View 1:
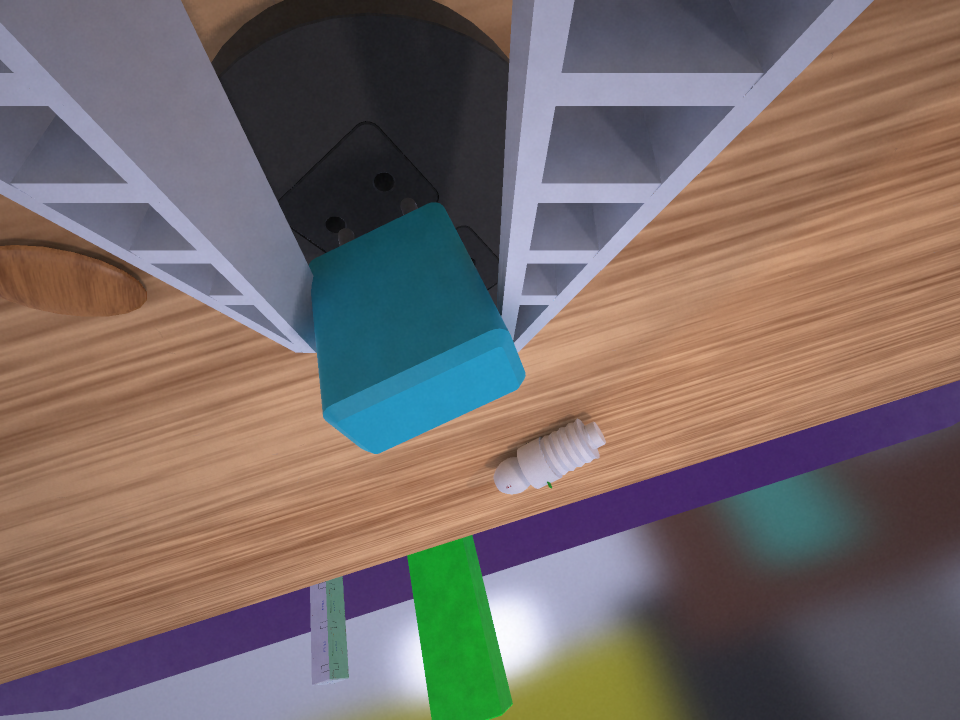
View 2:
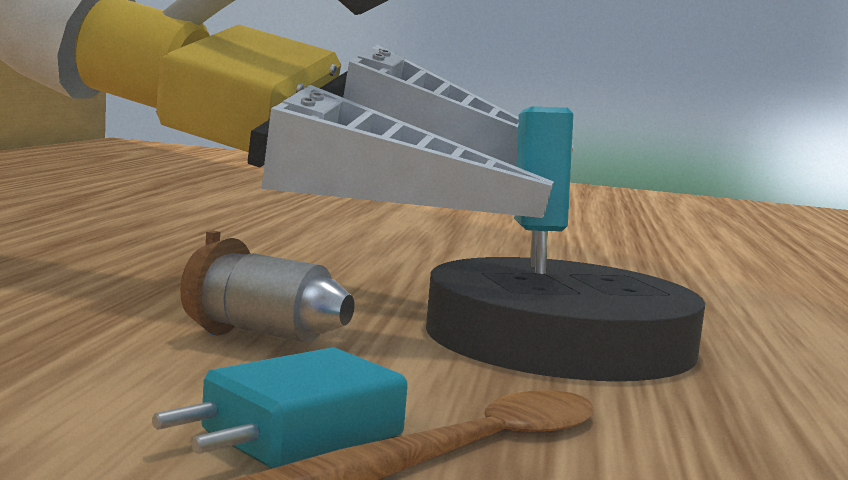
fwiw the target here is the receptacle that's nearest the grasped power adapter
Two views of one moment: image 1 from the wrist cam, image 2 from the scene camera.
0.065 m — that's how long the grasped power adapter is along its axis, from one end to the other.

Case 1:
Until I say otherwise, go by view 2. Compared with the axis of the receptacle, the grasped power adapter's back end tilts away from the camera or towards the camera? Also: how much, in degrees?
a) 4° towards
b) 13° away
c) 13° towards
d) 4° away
d
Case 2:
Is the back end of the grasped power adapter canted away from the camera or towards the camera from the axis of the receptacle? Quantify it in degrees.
away, 4°
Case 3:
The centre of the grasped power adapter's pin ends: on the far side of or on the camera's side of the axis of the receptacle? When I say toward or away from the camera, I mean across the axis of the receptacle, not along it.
far side
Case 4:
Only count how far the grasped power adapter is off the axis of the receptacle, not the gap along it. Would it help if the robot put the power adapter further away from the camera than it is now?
No
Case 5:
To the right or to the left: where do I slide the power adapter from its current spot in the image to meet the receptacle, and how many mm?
To the left, 2.8 mm
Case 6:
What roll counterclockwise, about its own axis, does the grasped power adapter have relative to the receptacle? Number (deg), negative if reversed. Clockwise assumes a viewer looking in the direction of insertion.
-17
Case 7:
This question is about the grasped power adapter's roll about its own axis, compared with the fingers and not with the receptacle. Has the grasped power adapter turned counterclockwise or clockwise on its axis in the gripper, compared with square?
counterclockwise
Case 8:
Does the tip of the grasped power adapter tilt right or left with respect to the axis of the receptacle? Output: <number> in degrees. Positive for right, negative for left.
3
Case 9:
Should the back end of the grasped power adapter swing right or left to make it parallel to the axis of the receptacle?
right
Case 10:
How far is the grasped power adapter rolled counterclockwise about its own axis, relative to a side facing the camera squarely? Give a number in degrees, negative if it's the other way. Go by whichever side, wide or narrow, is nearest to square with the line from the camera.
7
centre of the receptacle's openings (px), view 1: (359, 204)
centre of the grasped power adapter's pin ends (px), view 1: (376, 219)
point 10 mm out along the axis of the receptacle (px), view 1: (362, 226)
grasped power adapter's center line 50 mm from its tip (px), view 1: (415, 345)
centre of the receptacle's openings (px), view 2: (529, 283)
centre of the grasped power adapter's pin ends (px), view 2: (537, 271)
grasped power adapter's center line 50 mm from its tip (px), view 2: (543, 147)
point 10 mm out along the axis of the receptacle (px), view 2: (531, 259)
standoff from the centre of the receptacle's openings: 0.47 cm
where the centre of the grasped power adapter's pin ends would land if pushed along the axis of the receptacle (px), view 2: (536, 282)
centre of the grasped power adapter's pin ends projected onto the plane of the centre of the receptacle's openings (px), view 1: (374, 209)
